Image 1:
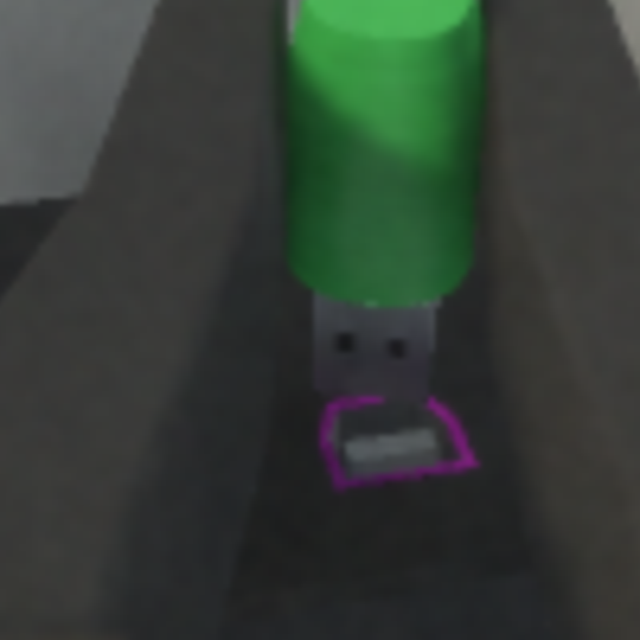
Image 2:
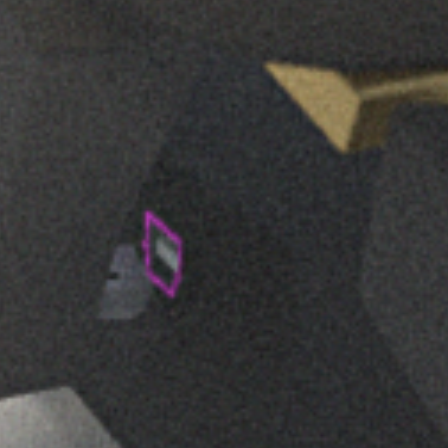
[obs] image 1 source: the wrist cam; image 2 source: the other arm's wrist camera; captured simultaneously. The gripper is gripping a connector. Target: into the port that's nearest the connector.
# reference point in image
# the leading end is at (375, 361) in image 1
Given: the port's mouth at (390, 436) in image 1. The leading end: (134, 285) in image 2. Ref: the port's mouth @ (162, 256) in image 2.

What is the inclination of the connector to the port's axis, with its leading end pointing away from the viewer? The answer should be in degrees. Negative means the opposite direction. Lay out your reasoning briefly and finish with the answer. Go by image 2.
If it were straight, the connector would be seen about 65° from end-on
It's seen about 58° from end-on
Its tail end leans 65 - 58 = 7° toward the viewer, so its leading end points away from the viewer
So: +7

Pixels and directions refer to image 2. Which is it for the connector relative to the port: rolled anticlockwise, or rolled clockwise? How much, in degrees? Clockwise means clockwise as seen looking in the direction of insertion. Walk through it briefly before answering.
Across its leading end, its midline runs from (123, 263) to (146, 307)
Matched to the port, that would run from (120, 272) to (149, 298)
So it's rolled about 21° clockwise
So: 21° clockwise
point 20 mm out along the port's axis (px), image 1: (395, 199)
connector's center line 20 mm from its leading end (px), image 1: (383, 152)
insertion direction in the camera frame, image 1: [-0.01, 0.89, 0.45]
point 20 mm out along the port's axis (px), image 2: (27, 279)
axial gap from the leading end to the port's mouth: 4.0 mm
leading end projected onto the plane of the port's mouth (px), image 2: (161, 280)
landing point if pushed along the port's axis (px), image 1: (375, 405)

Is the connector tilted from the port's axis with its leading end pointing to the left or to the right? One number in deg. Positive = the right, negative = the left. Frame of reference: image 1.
-1

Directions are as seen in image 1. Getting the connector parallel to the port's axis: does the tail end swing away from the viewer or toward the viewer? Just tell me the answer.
away

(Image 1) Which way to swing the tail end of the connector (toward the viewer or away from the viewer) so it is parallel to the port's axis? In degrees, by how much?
11° away
